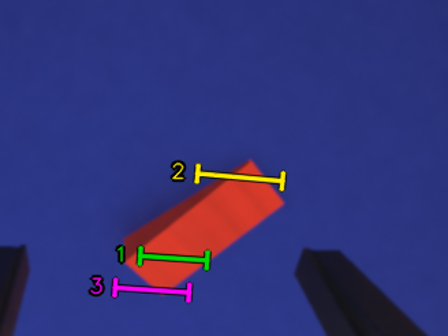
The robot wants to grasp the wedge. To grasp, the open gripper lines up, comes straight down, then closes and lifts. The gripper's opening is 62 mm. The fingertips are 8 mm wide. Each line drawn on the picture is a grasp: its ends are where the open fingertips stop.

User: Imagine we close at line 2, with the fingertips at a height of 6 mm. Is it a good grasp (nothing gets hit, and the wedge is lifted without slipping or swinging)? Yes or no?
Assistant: No
